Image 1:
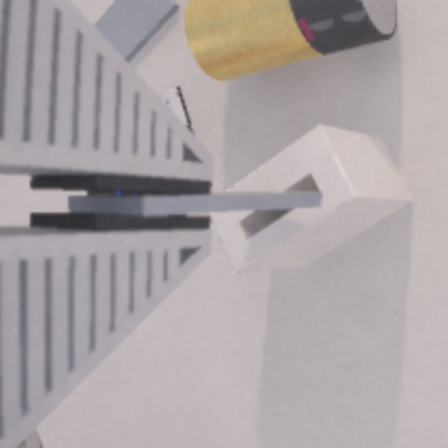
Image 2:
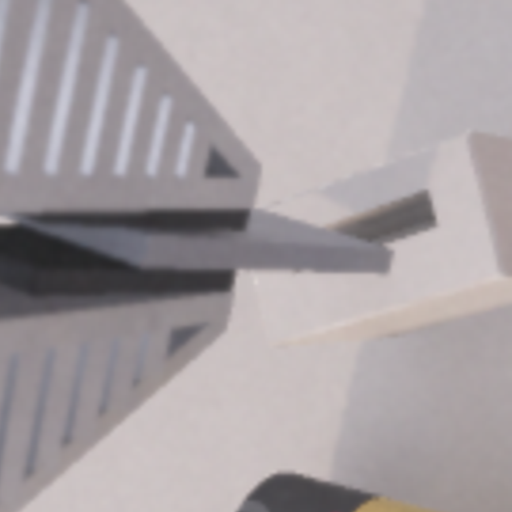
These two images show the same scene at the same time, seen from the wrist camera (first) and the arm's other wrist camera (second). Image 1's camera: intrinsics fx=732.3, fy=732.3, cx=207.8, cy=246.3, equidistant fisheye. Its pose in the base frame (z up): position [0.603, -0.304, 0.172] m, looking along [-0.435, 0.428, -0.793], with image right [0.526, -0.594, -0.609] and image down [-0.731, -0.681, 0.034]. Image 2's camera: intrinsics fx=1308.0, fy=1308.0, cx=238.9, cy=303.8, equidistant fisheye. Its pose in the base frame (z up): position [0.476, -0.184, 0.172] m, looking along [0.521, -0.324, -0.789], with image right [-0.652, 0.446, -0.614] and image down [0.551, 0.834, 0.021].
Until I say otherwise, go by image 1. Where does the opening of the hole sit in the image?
(278, 207)
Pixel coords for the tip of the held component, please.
(284, 198)
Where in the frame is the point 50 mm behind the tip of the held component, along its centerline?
(105, 205)
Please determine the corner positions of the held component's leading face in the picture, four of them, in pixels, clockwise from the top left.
(248, 191), (322, 192), (322, 207), (248, 204)
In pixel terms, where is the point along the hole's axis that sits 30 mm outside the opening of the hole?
(194, 205)
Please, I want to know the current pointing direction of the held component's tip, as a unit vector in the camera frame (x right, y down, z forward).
[0.68, -0.07, 0.73]
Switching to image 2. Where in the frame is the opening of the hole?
(359, 232)
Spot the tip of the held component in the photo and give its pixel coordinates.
(322, 240)
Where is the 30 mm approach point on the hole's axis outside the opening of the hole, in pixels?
(208, 226)
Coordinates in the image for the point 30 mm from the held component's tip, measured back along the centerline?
(186, 230)
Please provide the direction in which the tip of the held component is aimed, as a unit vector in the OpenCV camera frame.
[0.53, -0.01, 0.84]
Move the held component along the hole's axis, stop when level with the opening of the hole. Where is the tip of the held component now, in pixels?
(335, 240)
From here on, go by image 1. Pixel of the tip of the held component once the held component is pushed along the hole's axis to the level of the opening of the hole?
(290, 199)
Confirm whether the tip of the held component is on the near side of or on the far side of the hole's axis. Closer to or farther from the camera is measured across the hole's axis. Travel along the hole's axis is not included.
near side
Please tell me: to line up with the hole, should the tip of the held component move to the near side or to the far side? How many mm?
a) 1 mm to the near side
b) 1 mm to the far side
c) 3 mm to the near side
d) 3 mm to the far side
d
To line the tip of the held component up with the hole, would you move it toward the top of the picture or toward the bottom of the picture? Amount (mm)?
down, 2 mm
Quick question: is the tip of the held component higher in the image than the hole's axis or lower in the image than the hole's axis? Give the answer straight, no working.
higher
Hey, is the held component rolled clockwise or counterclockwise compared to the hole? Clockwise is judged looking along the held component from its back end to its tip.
clockwise
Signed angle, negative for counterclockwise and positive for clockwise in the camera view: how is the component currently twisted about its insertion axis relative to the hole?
31°
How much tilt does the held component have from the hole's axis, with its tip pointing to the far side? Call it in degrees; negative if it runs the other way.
-5
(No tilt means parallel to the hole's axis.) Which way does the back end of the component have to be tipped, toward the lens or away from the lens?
Toward the lens
